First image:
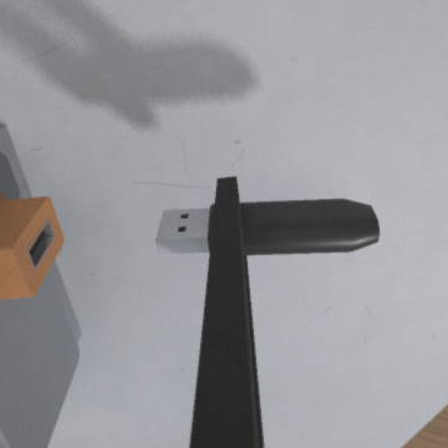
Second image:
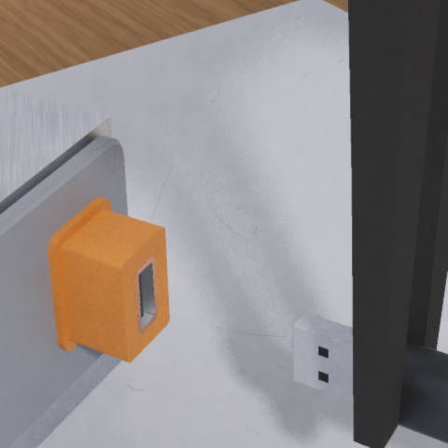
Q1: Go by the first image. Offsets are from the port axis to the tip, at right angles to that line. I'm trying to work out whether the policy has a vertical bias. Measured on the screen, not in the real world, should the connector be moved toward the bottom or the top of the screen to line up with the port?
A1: Bottom
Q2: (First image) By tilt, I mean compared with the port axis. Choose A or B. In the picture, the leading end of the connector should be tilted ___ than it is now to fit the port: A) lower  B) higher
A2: A
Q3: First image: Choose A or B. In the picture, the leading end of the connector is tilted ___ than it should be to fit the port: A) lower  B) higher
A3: B
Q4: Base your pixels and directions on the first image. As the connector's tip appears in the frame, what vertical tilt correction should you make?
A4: Tip tilted down
